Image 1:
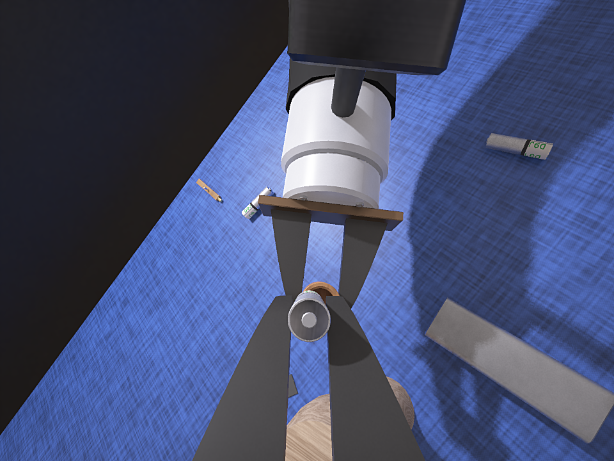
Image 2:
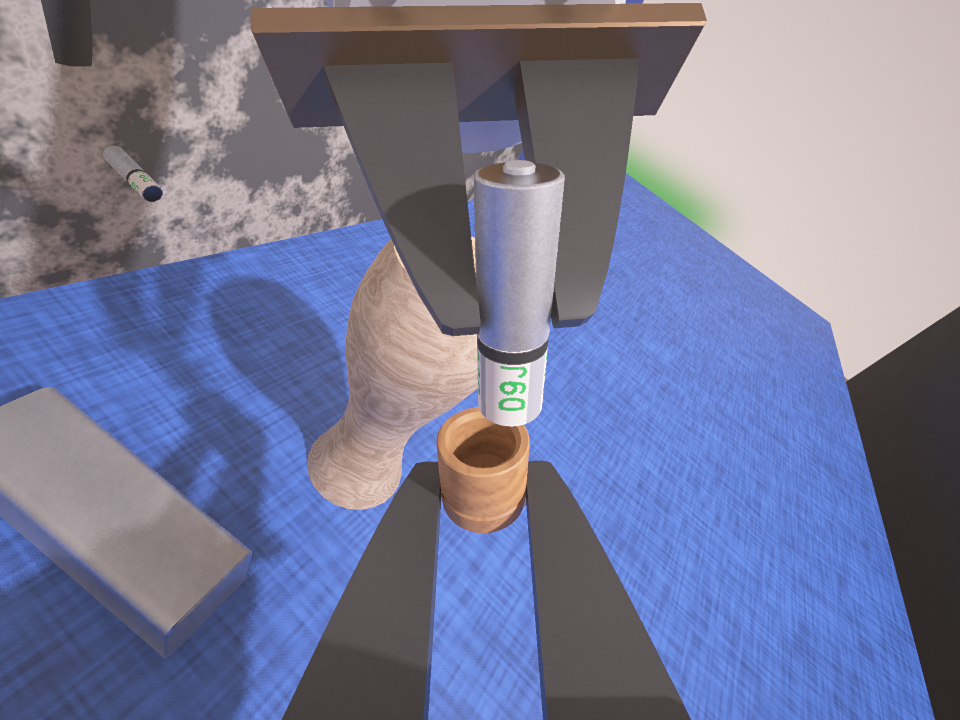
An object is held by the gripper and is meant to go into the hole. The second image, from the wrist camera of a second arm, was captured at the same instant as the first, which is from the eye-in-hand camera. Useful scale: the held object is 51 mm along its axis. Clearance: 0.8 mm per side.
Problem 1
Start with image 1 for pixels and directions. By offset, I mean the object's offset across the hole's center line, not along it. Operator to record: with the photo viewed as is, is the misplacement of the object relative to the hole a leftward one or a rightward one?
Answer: Leftward

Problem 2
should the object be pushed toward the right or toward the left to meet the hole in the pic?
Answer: toward the right

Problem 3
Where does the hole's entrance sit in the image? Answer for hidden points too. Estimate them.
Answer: (320, 303)

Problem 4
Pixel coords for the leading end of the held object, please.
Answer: (309, 304)

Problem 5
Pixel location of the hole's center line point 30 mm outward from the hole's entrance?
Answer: (323, 309)

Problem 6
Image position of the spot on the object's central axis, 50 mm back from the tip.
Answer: (309, 319)

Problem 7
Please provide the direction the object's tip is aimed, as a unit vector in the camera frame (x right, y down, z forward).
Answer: [0.01, 0.16, 0.99]

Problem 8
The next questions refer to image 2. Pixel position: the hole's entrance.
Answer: (482, 438)

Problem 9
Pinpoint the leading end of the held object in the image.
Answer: (509, 404)

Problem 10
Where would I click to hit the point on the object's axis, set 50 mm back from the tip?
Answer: (519, 172)

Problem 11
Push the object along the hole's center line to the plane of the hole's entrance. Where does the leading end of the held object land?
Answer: (508, 436)

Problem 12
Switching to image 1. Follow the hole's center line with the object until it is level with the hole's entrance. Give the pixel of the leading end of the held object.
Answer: (309, 302)

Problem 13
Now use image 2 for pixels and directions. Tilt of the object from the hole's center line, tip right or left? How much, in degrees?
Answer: Right, 0.1°

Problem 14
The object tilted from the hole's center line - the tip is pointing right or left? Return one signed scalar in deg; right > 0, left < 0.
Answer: 0.1

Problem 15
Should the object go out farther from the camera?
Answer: No
